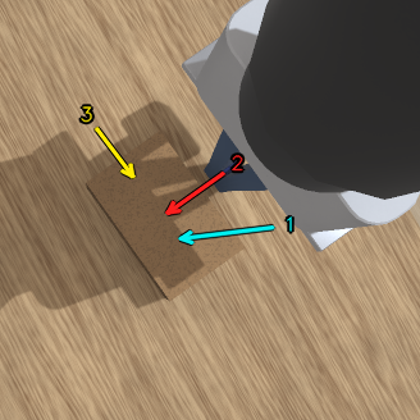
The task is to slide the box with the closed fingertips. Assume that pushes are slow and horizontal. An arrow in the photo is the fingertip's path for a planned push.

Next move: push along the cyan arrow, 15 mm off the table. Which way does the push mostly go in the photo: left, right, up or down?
left

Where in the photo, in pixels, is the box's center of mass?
(162, 216)

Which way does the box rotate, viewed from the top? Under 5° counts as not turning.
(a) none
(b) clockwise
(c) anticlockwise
b
